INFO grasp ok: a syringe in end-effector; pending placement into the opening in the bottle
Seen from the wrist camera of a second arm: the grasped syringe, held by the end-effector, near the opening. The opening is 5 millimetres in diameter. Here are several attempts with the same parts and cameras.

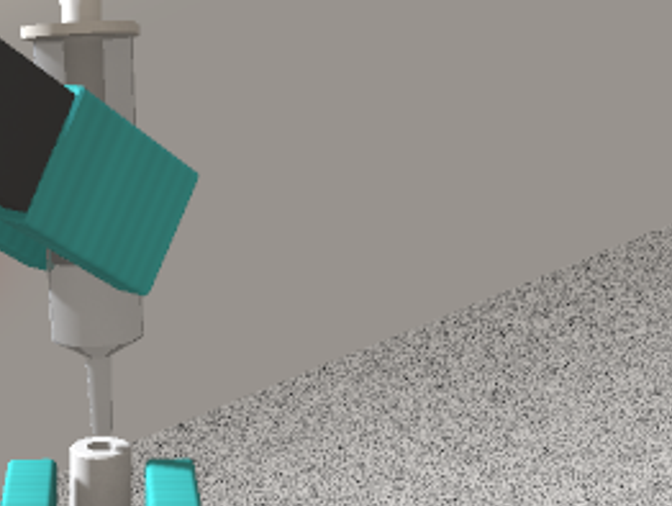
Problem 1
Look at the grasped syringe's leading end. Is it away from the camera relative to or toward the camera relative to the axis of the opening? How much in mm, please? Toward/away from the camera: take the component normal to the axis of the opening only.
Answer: Toward, 0.2 mm
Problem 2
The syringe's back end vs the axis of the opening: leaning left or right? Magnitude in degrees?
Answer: Left, 3°
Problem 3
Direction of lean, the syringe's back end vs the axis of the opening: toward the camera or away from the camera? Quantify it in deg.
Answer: Away, 4°
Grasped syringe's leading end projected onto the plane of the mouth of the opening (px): (102, 446)
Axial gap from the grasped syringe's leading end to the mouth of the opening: 2.5 mm

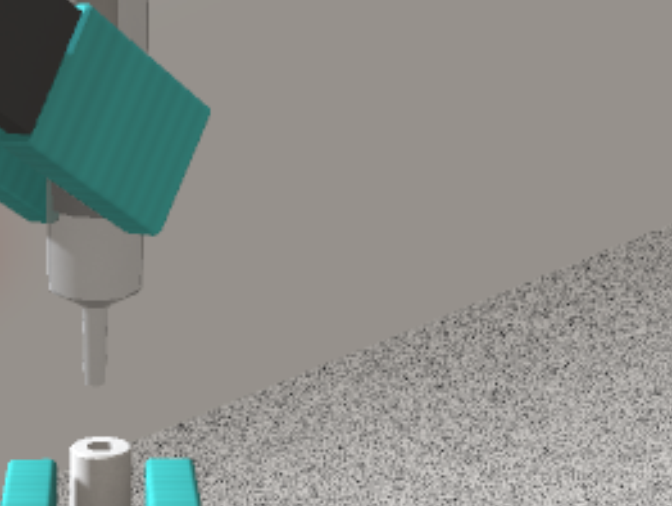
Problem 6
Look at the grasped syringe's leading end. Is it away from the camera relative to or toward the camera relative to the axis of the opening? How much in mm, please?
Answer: Away, 0.3 mm
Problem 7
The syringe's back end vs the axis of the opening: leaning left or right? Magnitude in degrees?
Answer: Right, 1°
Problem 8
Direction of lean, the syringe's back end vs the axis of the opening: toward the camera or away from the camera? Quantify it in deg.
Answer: Toward, 4°
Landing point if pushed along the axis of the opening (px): (94, 445)
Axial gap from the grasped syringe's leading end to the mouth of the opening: 11.2 mm

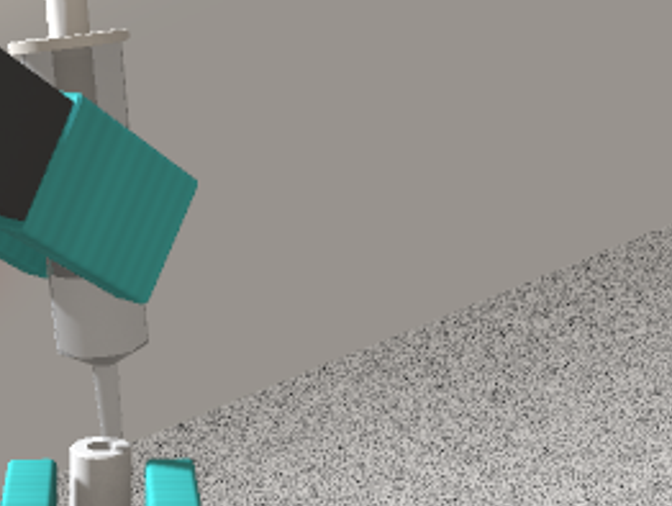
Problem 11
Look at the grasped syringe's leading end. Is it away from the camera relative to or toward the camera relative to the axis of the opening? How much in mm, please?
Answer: Toward, 0.6 mm
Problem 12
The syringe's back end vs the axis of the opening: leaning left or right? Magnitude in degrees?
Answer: Left, 6°
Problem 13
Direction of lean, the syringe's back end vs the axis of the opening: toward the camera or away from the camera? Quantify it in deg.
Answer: Away, 1°
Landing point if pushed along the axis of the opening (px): (112, 447)
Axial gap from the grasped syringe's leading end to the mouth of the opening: 1.5 mm

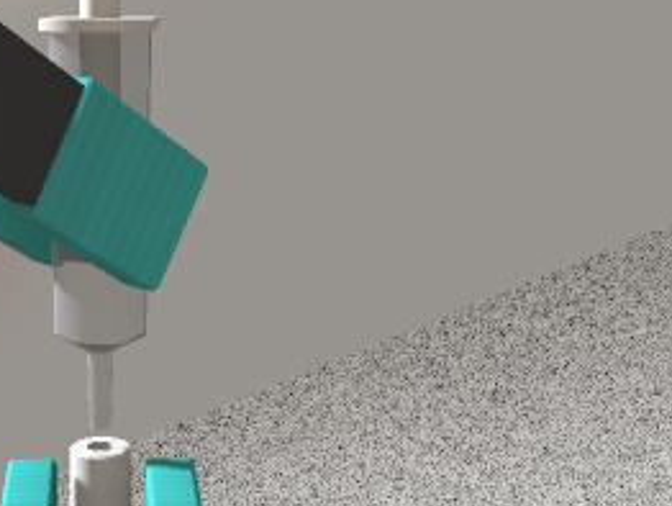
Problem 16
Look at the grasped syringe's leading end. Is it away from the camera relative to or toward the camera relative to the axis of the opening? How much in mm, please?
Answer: Toward, 0.2 mm
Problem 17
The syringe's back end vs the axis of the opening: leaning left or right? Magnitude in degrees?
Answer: 0°
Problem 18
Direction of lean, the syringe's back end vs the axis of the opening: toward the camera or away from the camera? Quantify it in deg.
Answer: 0°
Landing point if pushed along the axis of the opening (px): (100, 446)
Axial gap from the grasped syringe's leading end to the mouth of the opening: 3.6 mm

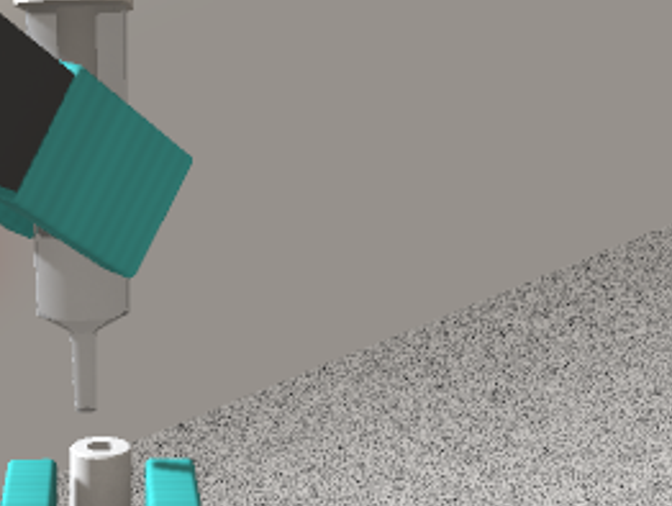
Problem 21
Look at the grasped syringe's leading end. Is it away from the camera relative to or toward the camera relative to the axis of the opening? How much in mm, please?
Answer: Toward, 0.6 mm
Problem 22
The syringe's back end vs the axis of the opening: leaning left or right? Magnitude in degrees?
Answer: Left, 1°
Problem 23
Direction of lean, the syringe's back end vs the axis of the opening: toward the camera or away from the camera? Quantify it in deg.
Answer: Away, 4°
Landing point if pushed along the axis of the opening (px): (85, 447)
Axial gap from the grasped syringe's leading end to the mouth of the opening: 6.7 mm

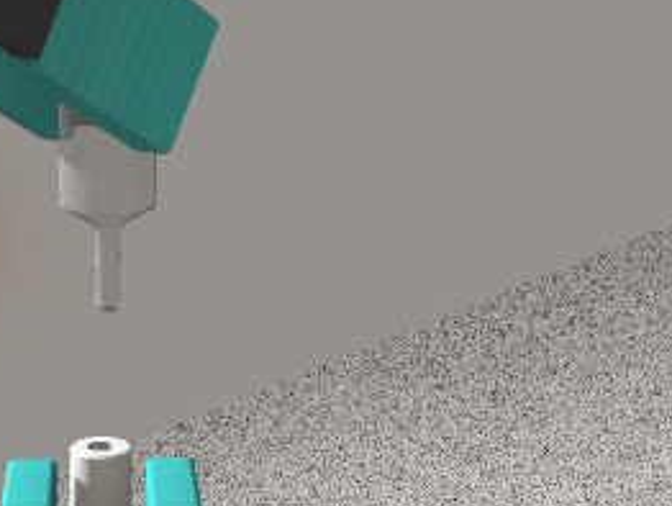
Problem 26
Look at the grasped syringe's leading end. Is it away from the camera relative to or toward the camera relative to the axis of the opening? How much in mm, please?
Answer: Away, 0.8 mm
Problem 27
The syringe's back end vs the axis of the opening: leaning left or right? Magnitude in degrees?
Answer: 0°
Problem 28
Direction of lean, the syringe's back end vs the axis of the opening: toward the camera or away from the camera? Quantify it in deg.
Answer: Away, 1°
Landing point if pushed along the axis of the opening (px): (107, 444)
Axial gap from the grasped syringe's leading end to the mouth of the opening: 23.4 mm
